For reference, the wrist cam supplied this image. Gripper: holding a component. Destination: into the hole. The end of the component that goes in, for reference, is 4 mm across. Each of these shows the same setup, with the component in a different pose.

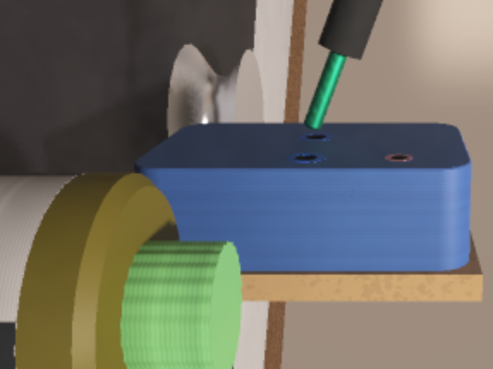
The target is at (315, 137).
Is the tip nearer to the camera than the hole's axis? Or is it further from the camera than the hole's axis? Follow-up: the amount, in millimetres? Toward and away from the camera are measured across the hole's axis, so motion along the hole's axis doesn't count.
1 mm nearer
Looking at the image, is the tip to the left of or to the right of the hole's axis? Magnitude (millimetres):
1 mm left

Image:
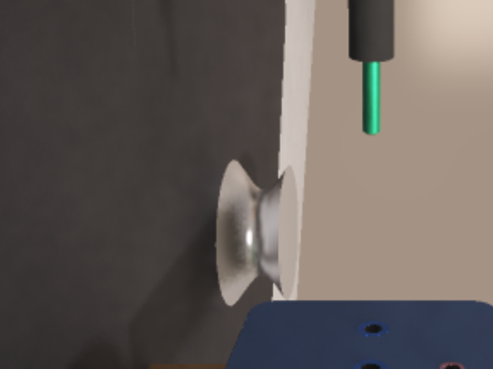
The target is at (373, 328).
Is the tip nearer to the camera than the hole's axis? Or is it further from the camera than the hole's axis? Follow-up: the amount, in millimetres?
3 mm nearer
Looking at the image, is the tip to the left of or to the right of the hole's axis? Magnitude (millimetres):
0 mm
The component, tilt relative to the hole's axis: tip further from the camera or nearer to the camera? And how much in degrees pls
7° further

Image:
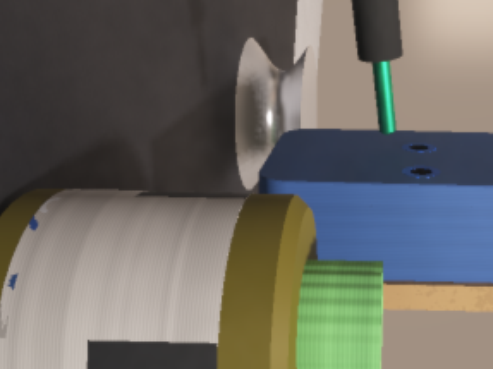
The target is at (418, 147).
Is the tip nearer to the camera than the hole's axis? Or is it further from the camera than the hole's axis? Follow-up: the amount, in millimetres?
0 mm
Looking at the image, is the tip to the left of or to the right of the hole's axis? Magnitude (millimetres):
7 mm left
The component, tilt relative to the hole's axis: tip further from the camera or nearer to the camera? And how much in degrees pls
7° further

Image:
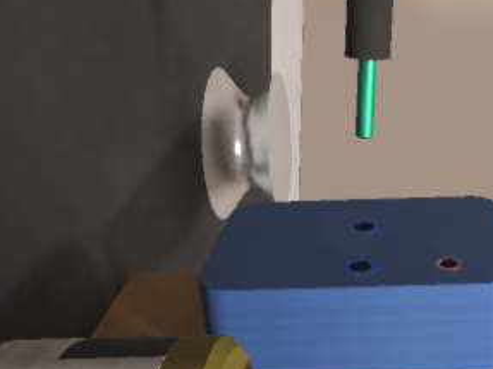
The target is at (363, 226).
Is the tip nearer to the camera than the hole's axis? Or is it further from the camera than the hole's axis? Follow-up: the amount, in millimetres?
1 mm further
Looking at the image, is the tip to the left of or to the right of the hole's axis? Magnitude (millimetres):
1 mm right
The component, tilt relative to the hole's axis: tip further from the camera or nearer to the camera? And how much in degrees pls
5° nearer

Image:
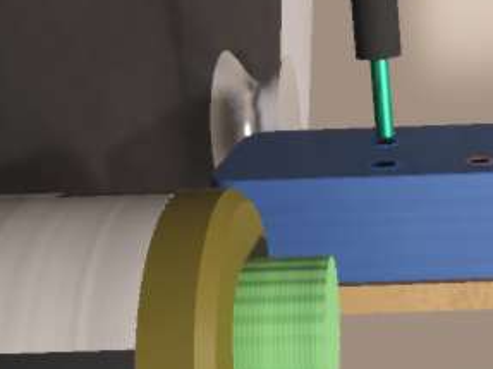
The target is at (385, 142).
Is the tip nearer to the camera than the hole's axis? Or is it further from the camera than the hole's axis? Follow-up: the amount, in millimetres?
4 mm further
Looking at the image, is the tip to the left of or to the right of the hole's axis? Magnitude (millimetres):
0 mm
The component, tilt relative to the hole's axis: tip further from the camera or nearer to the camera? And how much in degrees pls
0°

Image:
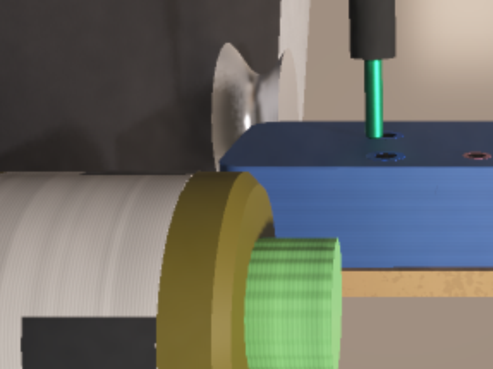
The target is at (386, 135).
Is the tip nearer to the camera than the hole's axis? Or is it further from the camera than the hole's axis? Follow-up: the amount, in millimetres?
3 mm nearer
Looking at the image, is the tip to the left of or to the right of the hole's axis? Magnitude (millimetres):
3 mm left
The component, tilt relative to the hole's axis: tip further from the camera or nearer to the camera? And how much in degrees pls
0°

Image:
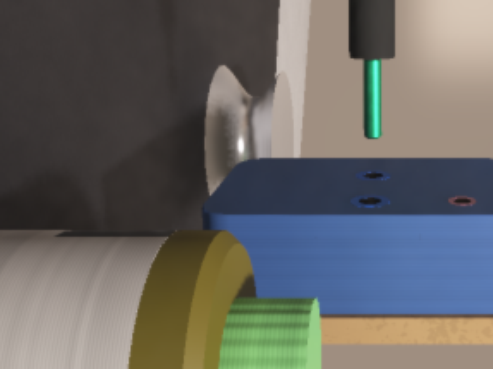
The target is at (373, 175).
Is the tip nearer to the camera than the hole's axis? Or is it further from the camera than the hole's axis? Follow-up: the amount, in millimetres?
0 mm
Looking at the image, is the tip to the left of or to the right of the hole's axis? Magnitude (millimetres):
0 mm
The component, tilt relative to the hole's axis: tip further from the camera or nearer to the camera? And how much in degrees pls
0°

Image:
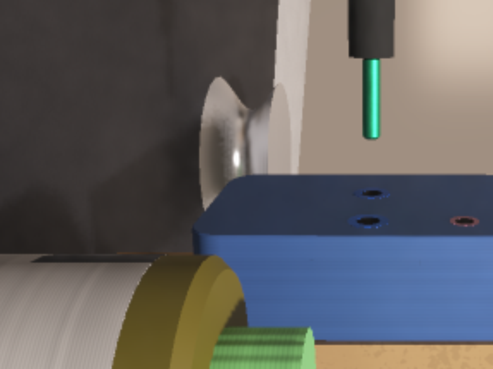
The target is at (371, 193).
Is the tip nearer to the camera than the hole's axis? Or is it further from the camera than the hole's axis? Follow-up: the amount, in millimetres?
5 mm further
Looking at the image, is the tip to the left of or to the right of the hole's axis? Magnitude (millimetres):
0 mm
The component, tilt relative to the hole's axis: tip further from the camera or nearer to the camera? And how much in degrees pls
2° nearer
